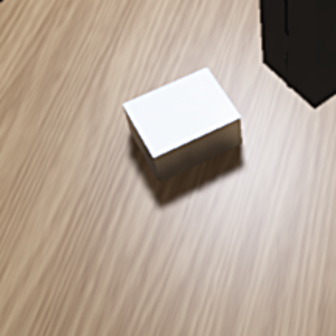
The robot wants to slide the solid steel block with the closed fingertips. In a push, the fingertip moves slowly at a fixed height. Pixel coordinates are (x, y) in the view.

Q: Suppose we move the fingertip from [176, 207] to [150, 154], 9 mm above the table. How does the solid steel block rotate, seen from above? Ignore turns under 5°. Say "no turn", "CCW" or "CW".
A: CW

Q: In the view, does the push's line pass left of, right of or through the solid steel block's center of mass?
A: Left of it

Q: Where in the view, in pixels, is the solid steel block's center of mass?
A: [183, 124]

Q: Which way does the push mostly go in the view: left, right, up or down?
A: up
